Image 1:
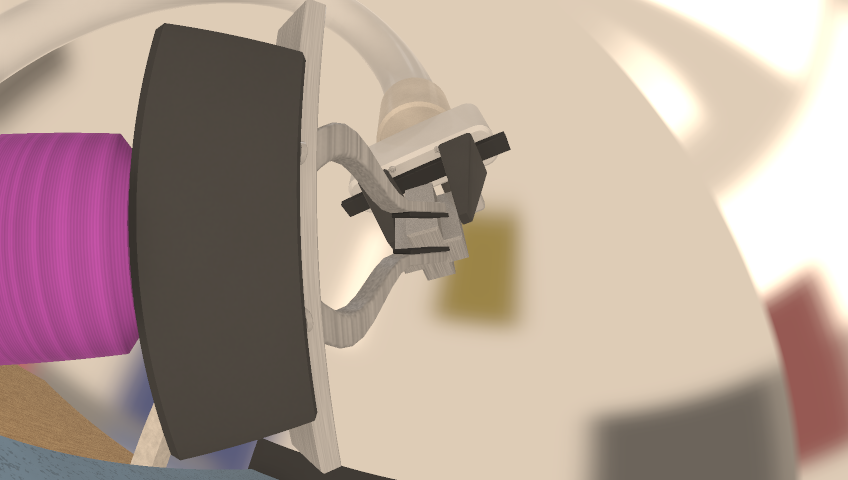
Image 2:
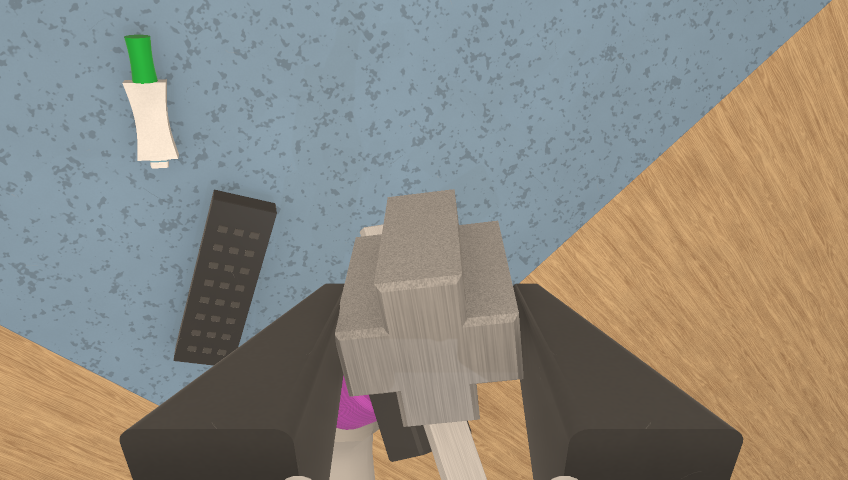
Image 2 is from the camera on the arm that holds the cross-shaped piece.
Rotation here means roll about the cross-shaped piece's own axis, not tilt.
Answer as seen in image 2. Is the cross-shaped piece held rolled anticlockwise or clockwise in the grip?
anticlockwise
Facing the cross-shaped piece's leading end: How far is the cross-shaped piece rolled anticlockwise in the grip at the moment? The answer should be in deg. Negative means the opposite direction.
-7
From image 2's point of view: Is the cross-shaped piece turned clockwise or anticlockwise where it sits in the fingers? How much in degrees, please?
anticlockwise, 7°
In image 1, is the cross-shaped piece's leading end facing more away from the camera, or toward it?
toward
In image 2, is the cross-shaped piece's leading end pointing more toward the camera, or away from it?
away
